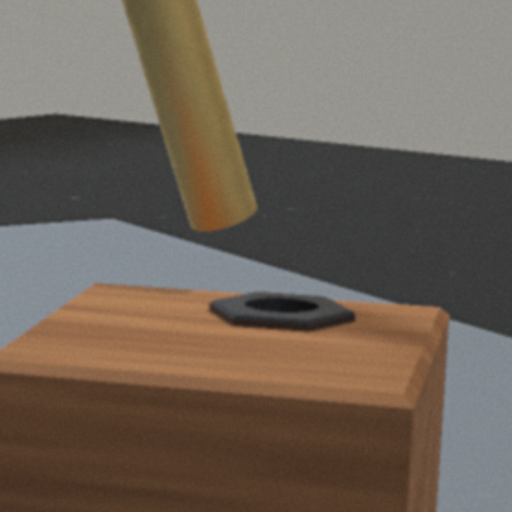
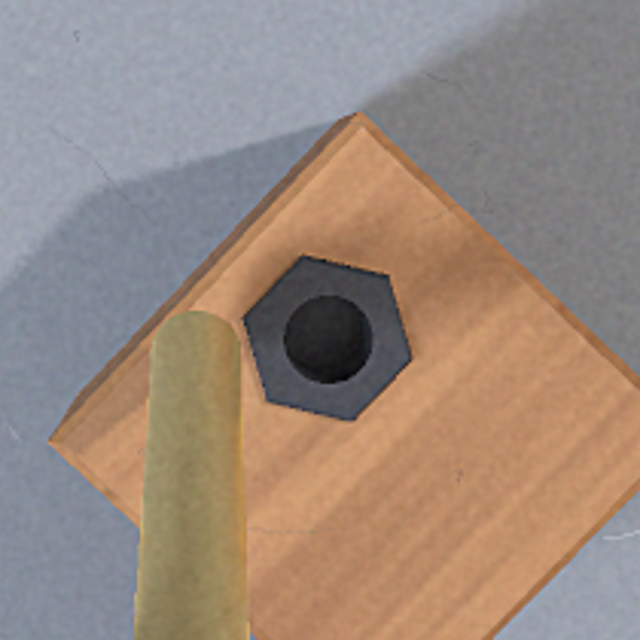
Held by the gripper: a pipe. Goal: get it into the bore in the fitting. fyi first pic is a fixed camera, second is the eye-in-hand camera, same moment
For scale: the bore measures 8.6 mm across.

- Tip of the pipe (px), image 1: (223, 216)
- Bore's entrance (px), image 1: (281, 305)
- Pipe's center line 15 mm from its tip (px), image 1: (189, 100)
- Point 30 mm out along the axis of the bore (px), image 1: (293, 41)
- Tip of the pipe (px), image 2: (196, 351)
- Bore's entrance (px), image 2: (328, 339)
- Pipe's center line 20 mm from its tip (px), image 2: (194, 459)
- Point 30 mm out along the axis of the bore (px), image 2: (347, 373)
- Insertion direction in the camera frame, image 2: [0.03, -0.09, 1.00]
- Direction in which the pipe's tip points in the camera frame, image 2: [0.02, -0.44, 0.90]
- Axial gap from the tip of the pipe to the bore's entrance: 8.5 mm
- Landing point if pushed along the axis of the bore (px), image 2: (197, 342)
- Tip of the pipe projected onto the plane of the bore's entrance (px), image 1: (220, 285)
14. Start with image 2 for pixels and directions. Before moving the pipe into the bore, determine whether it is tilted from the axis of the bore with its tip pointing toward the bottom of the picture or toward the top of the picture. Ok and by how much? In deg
21° up
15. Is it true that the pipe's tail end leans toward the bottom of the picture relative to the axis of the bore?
Yes
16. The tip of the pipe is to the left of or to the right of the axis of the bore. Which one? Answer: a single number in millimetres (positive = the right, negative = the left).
-12.6
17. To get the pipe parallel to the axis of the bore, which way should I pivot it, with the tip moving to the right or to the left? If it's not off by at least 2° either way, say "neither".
neither
